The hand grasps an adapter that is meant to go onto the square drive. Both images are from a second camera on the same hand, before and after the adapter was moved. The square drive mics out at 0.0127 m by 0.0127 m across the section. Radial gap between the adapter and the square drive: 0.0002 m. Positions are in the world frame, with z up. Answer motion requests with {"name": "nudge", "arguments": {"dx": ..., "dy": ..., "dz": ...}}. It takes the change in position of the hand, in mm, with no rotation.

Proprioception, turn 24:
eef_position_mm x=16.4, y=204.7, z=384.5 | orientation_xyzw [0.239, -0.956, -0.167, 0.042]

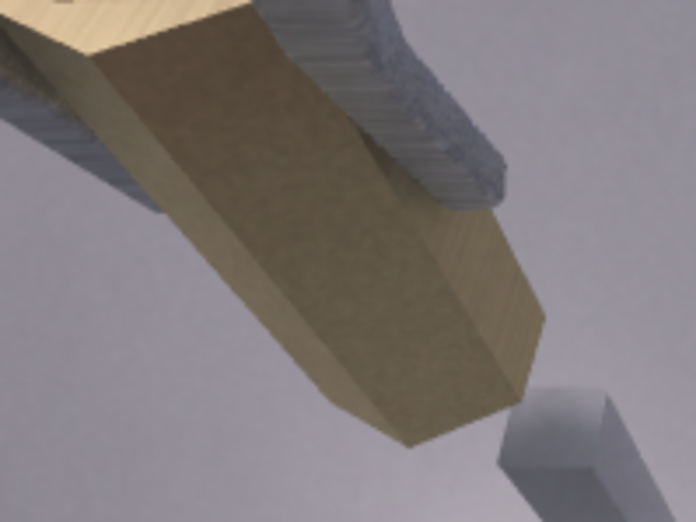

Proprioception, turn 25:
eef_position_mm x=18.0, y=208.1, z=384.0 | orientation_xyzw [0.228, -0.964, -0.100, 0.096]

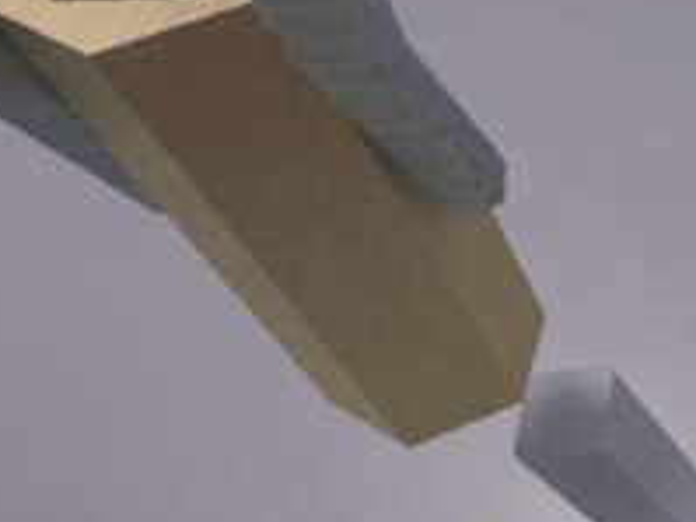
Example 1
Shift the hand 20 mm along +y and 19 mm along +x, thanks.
{"name": "nudge", "arguments": {"dx": 19.0, "dy": 20.0, "dz": 0.0}}

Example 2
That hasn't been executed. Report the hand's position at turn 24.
x=16.4, y=204.7, z=384.5
